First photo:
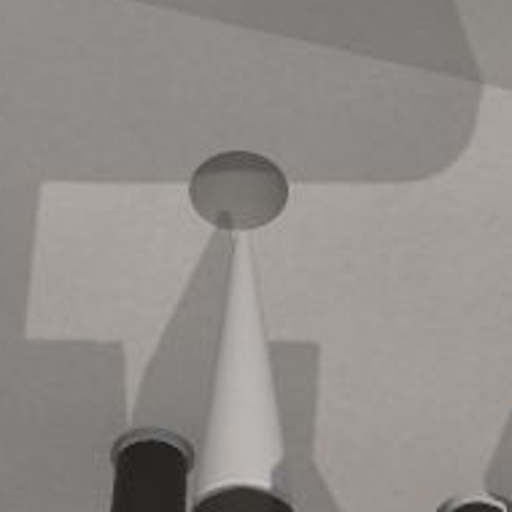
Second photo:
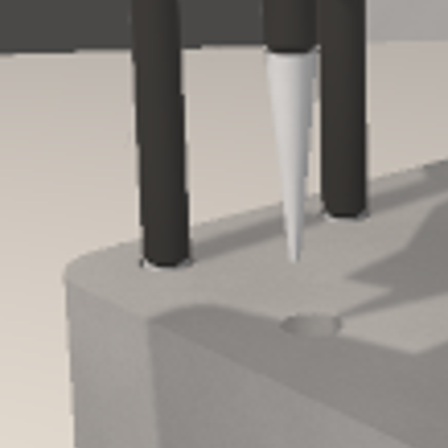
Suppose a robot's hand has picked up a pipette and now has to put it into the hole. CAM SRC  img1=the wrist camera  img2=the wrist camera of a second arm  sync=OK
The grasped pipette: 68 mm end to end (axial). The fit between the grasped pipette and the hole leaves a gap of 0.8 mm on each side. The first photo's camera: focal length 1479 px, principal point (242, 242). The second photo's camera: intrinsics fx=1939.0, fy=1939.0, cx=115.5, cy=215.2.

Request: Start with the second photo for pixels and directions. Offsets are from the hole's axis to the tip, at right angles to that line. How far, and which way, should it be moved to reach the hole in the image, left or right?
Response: 1.9 mm right
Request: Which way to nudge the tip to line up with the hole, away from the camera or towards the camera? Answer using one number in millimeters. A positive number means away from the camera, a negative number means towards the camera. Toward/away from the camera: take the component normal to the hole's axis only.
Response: 1.8
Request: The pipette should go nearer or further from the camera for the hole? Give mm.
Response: Further, 1.8 mm.
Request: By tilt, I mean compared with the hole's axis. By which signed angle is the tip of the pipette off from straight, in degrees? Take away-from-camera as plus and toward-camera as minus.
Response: -2°
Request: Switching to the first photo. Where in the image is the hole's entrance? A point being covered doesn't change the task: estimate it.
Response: (238, 191)
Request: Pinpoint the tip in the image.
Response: (242, 238)
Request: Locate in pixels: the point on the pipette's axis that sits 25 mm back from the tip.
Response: (242, 495)
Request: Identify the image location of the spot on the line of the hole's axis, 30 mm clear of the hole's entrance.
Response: (230, 463)
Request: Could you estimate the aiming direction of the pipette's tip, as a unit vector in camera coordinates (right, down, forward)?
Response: [0.00, -0.64, 0.77]
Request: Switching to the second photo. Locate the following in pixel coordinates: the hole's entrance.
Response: (312, 324)
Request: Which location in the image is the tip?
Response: (295, 259)
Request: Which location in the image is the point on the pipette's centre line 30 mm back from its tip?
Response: (290, 21)
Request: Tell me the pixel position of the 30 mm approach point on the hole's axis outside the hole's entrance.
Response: (306, 95)
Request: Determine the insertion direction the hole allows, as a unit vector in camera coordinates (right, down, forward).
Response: [0.05, 0.95, 0.30]
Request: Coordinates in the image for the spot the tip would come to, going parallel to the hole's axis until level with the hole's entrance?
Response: (296, 330)
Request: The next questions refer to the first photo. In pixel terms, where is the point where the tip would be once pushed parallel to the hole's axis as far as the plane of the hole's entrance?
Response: (244, 165)
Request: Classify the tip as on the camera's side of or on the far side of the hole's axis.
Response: camera's side
